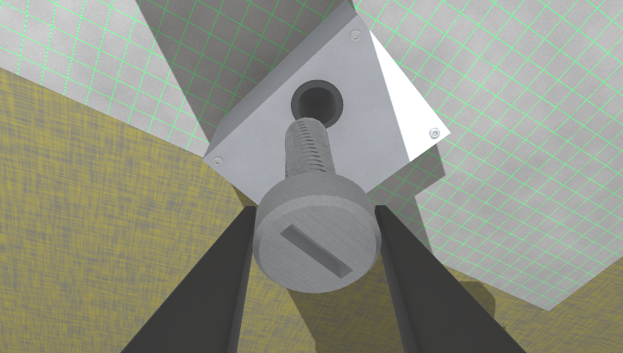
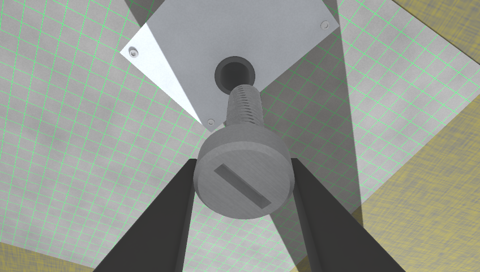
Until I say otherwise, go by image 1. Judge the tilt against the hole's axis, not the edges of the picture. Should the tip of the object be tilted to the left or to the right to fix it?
The tip should be tilted to the right.
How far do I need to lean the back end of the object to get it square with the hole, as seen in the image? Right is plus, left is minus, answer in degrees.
-2°
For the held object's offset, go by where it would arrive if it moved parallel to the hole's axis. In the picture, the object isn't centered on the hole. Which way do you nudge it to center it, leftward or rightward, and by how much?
Rightward, 4.8 mm
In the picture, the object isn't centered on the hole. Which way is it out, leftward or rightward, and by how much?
Leftward, 4.8 mm
